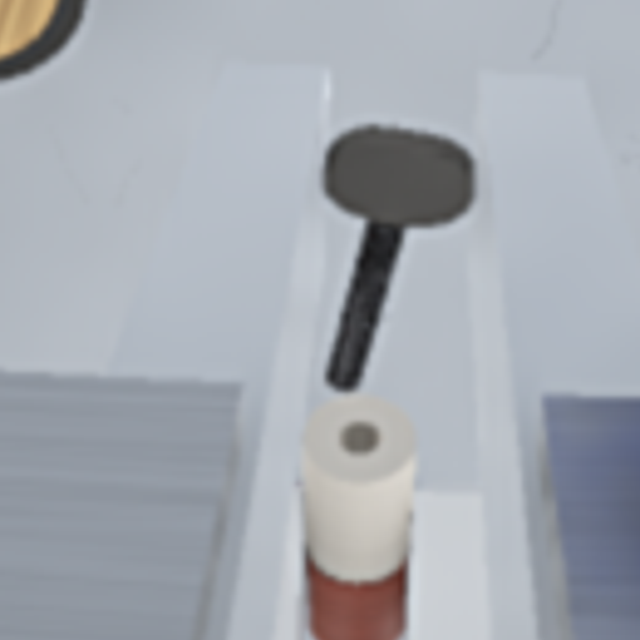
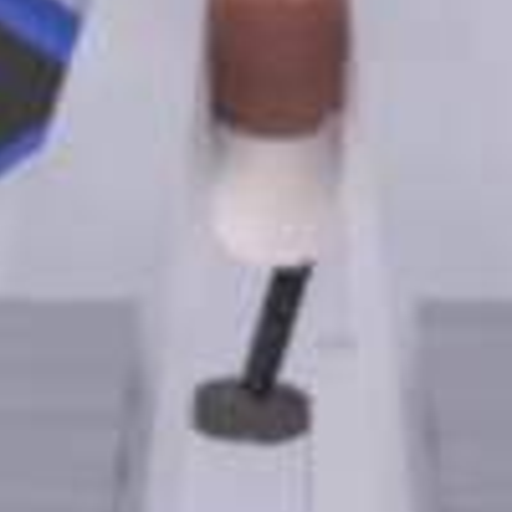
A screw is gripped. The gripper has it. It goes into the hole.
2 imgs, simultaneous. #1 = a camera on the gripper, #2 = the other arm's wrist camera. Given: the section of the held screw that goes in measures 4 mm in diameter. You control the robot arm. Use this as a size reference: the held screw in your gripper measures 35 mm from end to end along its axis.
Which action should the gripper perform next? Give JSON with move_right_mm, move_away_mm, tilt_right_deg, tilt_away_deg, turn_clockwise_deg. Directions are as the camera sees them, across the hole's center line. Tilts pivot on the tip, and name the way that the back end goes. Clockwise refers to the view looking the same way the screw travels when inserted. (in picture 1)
{"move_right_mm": 1.9, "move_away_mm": -1.4, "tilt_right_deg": -10, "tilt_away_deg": 2, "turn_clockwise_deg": 0}
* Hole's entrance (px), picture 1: (359, 438)
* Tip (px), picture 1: (342, 379)
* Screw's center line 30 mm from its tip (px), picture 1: (400, 174)
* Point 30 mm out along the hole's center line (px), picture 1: (363, 236)
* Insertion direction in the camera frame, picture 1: [-0.04, 0.72, 0.69]
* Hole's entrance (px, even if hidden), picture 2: (277, 216)
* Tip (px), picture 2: (296, 255)
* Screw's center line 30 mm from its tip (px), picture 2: (248, 414)
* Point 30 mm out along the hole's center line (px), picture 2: (277, 383)
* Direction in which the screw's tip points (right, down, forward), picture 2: [0.17, -0.68, -0.72]
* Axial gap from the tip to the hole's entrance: 7.9 mm
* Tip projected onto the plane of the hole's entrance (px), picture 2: (297, 206)
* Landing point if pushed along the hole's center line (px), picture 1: (342, 428)
